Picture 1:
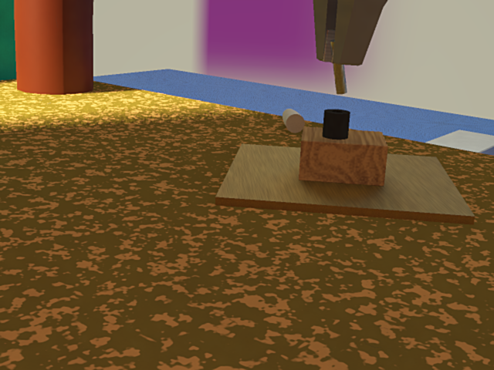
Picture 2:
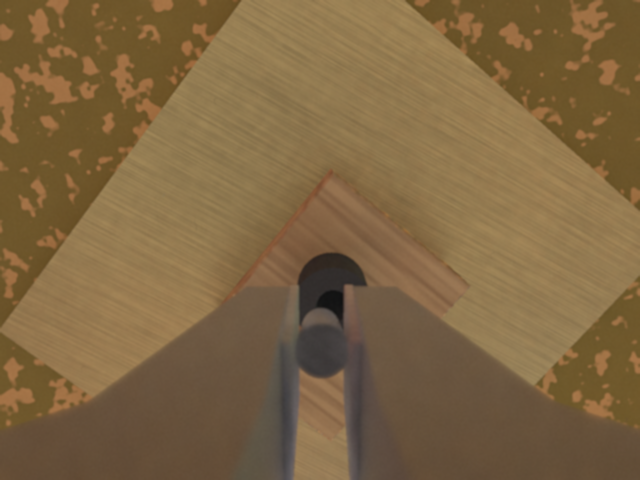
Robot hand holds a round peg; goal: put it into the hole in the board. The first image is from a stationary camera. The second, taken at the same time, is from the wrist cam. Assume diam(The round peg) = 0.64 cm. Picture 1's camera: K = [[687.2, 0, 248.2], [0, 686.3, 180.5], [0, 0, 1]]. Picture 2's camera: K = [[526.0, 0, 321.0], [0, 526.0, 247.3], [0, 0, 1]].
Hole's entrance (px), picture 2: x=333, y=306
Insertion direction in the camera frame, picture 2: [0.00, -0.19, 0.98]
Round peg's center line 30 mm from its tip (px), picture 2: x=321, y=349
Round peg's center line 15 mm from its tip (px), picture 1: x=338, y=68
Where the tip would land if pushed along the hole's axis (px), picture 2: x=320, y=306
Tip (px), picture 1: x=341, y=92
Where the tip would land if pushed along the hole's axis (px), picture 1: x=340, y=112
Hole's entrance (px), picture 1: x=337, y=111
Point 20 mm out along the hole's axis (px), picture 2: x=336, y=343
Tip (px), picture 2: x=320, y=326
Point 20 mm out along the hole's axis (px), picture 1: x=340, y=78
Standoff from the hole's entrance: 0.0117 m
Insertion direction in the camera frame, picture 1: [-0.05, 0.96, 0.28]

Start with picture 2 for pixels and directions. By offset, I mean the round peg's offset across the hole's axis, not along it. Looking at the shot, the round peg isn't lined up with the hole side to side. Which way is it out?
Left

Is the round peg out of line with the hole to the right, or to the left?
left

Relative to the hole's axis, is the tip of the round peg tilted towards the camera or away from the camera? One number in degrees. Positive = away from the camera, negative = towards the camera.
14.3

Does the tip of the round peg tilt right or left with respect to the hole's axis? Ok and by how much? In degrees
Left, 0.8°
